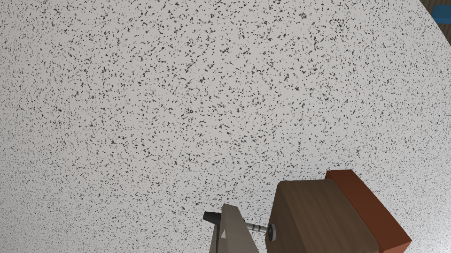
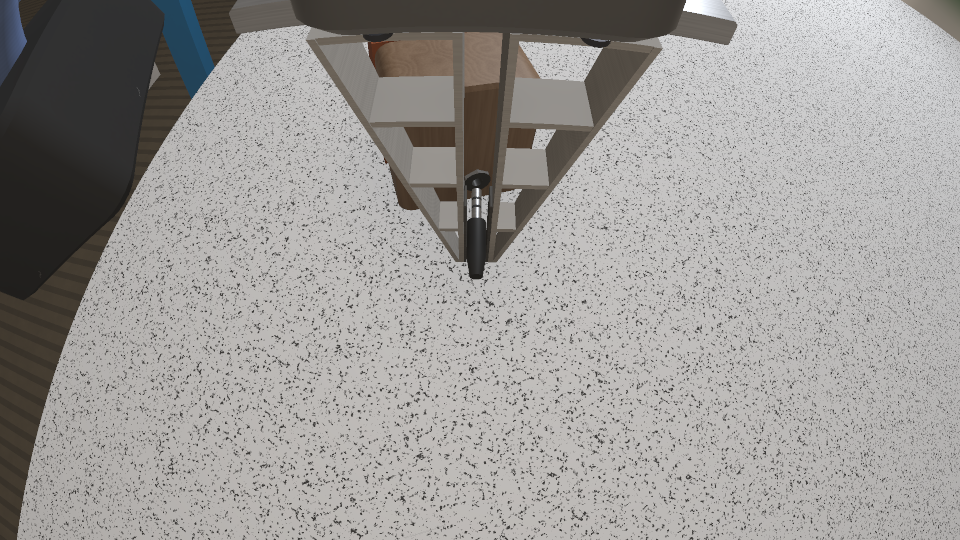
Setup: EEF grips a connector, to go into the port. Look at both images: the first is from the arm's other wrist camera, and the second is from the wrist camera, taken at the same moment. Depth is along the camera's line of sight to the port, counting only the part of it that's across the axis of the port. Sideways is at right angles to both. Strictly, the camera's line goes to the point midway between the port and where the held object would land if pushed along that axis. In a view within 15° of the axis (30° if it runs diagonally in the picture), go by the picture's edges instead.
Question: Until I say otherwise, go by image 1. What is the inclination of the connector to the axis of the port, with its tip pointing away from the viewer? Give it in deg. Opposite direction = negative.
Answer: 11

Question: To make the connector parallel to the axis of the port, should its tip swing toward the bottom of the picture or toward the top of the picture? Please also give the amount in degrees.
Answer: Up, 13 degrees
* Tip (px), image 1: (266, 230)
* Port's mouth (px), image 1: (270, 232)
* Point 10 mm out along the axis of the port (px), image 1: (252, 233)
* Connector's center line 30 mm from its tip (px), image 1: (213, 217)
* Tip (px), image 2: (476, 189)
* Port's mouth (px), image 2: (477, 182)
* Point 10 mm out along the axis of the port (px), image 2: (485, 203)
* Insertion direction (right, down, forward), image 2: [-0.29, -0.85, 0.44]
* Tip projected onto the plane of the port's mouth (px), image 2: (474, 185)
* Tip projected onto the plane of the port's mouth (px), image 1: (270, 229)
